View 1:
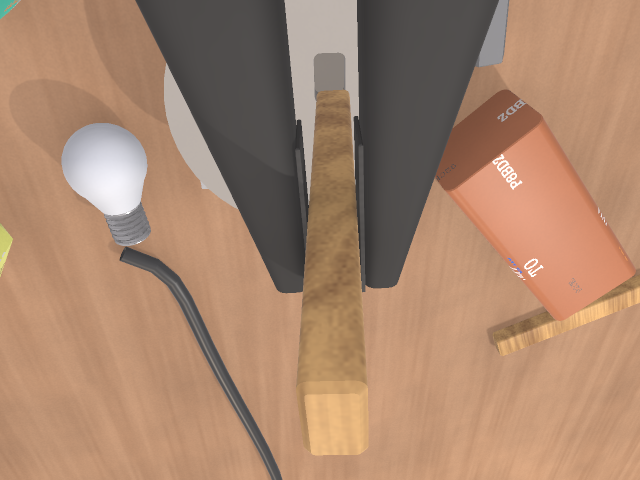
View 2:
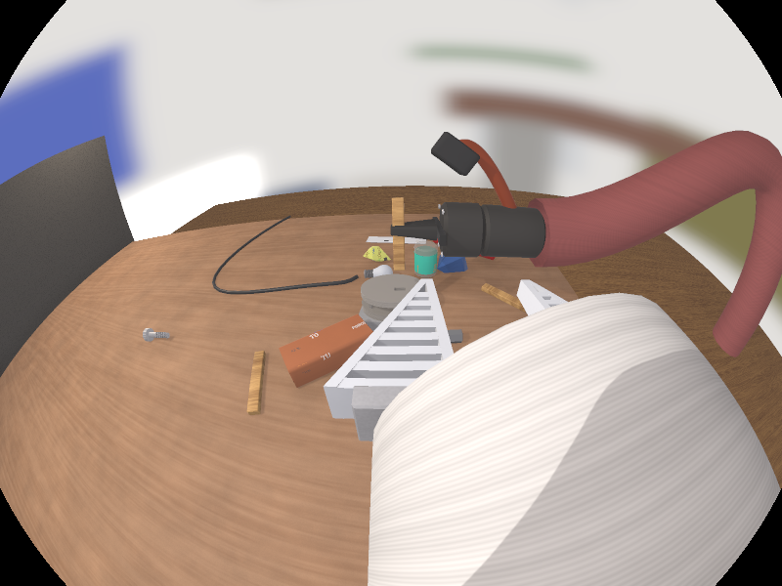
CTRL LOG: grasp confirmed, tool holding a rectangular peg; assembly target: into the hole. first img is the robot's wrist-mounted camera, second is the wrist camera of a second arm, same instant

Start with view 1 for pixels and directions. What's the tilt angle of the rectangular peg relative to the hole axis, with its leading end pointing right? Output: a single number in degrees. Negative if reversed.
1.9

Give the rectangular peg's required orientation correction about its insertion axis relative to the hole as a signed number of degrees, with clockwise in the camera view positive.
2.1°
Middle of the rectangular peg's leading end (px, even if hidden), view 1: [334, 115]
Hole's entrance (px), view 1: [329, 78]
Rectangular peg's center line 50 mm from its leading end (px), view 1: [334, 264]
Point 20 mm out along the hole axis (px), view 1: [332, 111]
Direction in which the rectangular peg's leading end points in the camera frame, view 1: [0.03, -0.59, 0.81]
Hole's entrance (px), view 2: [399, 288]
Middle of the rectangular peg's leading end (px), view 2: [399, 269]
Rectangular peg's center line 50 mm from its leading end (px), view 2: [398, 222]
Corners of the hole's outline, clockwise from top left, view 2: [394, 287], [405, 287], [405, 290], [393, 290]
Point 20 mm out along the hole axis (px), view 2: [399, 271]
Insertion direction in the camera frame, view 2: [0.03, 0.89, 0.44]
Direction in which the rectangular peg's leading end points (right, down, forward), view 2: [0.03, 0.91, 0.41]
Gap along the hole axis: 2.24 cm
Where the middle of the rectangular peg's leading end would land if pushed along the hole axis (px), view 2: [399, 289]
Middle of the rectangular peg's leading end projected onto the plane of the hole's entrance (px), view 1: [331, 78]
